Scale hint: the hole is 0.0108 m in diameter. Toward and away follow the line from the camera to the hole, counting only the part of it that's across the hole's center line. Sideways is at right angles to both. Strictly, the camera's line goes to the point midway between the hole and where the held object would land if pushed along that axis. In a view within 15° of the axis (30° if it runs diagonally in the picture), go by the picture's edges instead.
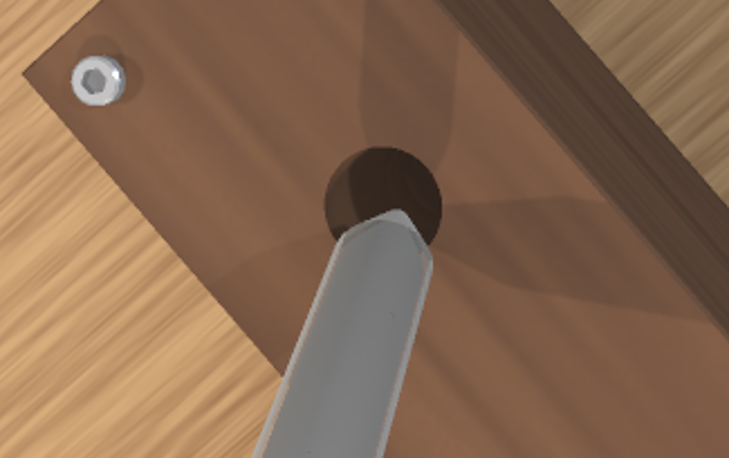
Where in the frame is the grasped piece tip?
(397, 219)
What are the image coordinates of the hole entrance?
(383, 206)
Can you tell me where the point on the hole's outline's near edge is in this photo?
(433, 177)
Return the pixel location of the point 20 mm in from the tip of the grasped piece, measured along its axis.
(354, 348)
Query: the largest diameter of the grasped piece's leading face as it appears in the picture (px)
24
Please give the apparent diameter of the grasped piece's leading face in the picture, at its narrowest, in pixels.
20
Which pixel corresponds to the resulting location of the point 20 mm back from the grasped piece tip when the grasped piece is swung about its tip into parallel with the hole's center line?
(319, 266)
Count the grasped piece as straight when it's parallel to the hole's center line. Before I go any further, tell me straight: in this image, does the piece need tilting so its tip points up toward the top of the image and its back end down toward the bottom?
No
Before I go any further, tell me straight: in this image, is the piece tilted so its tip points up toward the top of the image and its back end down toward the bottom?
Yes
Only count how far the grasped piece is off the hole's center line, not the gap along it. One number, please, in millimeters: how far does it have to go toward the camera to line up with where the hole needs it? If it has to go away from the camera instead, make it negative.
-0.7 mm
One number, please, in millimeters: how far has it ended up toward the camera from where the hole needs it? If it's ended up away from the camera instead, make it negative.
+0.7 mm
